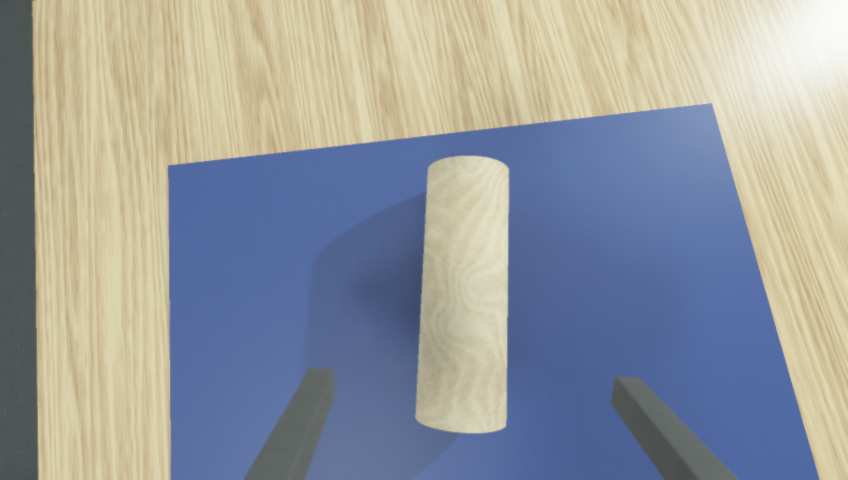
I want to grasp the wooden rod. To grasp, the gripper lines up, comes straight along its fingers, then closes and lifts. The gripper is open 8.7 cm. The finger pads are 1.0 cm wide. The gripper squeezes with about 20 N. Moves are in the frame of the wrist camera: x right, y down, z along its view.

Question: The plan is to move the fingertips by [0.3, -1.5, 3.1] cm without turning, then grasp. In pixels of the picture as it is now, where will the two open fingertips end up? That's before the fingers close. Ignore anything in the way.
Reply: [360, 316] and [583, 323]

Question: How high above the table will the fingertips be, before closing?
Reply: 5.0 cm

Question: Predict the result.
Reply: The fingers miss it, and close on air.
